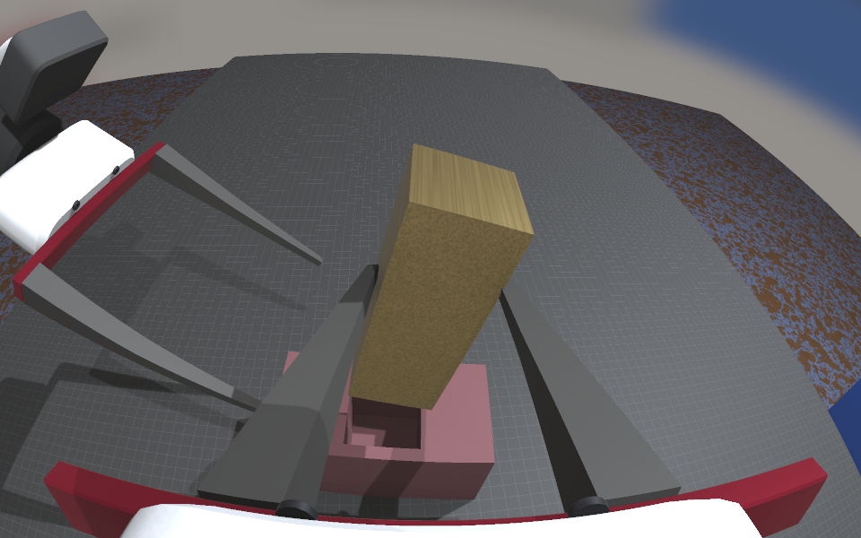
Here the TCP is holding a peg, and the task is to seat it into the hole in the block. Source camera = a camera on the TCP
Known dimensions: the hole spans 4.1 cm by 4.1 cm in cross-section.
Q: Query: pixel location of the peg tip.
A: [392, 369]
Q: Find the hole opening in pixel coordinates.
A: [384, 414]
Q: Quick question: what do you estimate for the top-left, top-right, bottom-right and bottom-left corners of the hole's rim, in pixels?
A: [351, 381], [421, 385], [420, 449], [343, 443]
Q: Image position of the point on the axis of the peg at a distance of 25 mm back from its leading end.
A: [406, 336]
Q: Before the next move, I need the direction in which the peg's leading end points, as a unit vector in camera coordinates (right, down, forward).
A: [-0.29, 0.72, 0.63]
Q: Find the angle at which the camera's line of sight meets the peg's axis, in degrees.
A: 37
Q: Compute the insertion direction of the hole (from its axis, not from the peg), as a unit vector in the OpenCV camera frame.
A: [-0.09, 0.75, 0.66]
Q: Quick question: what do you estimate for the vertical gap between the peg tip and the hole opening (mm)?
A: 48
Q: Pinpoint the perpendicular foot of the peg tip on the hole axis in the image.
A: [385, 363]
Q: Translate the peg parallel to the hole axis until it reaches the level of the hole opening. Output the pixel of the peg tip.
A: [390, 418]
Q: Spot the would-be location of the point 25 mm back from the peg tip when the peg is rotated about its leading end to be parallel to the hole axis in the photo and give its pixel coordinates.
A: [394, 334]
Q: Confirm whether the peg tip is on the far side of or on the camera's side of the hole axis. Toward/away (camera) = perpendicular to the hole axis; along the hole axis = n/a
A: camera's side
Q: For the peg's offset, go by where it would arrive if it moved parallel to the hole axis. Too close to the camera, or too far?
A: Too close.
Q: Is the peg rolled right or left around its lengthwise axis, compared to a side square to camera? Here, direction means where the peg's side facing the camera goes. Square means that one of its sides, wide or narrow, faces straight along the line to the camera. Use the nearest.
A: right
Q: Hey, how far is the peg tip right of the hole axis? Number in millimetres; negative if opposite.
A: +4
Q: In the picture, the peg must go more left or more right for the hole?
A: More left
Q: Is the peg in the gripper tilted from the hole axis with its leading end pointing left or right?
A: left
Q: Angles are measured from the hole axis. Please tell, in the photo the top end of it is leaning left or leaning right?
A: right
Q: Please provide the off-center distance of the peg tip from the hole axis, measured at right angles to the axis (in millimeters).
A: 5
